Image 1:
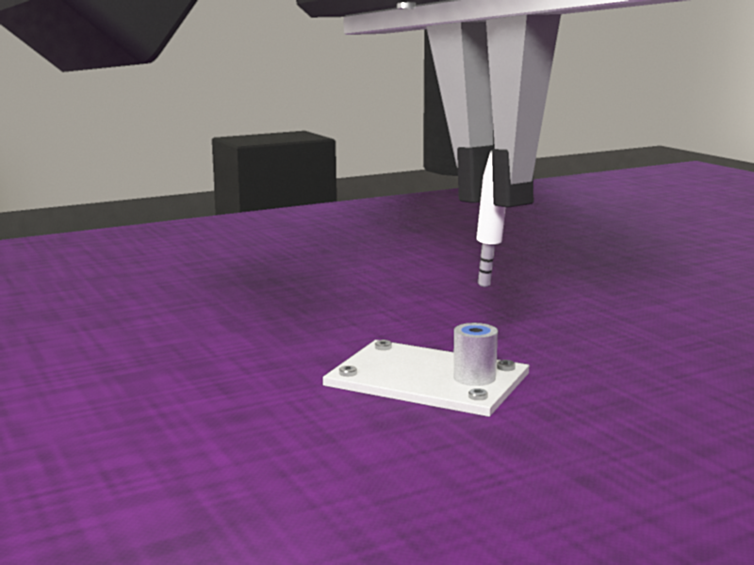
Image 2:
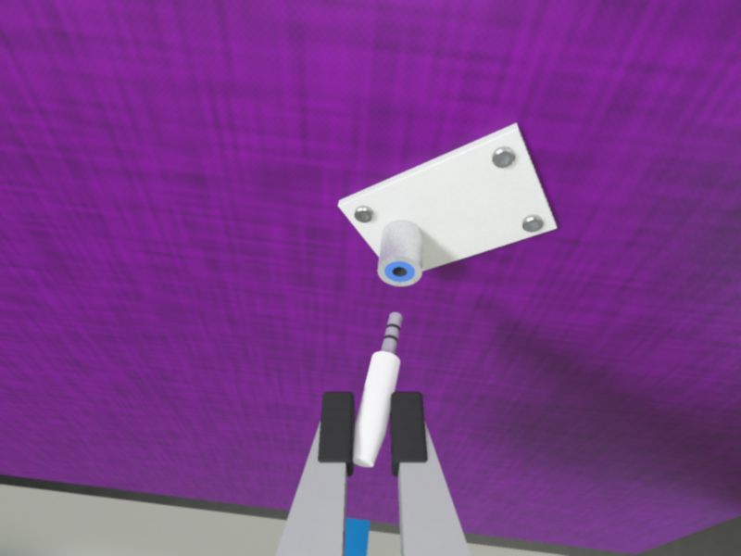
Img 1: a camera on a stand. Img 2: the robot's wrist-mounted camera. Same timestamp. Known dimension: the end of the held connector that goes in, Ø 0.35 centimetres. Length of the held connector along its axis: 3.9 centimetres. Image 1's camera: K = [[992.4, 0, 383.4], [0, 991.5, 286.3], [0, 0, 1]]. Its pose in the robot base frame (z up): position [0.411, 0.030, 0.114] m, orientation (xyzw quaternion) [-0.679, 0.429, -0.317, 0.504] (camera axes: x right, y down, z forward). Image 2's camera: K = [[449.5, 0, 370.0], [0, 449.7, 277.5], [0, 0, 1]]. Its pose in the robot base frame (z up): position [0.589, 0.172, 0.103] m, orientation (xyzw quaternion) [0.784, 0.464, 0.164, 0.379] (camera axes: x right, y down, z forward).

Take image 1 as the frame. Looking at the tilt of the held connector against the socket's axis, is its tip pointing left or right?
left
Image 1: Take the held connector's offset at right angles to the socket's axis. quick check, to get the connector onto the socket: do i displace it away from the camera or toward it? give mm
toward the camera, 1.5 mm
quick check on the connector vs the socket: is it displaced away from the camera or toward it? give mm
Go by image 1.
away from the camera, 1.5 mm
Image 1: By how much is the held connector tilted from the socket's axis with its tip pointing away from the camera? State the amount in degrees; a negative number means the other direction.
5.5
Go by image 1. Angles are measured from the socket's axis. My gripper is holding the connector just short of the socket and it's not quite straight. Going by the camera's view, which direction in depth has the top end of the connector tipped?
Toward the camera
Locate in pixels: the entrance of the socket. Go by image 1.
(475, 330)
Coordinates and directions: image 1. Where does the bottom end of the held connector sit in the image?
(484, 285)
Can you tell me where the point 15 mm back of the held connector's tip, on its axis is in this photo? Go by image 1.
(489, 236)
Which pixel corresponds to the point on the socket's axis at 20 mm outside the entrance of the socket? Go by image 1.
(477, 263)
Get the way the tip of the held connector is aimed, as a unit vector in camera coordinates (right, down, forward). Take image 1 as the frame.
[-0.07, 0.92, 0.39]
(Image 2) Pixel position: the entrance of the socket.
(399, 271)
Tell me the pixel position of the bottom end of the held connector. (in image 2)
(396, 315)
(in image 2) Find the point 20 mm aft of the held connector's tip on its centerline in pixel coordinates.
(381, 381)
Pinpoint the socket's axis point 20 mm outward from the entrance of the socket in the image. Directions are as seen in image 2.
(395, 330)
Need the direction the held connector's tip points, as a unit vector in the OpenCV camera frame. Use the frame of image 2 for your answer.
[0.22, -0.73, 0.65]
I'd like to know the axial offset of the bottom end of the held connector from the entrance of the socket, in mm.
13.3
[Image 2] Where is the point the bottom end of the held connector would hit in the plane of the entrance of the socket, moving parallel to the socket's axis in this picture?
(399, 277)
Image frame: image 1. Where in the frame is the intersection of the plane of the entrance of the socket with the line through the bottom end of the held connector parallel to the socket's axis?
(482, 328)
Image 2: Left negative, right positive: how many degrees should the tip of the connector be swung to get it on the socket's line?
-7.0°
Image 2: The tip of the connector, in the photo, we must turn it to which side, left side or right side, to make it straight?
left
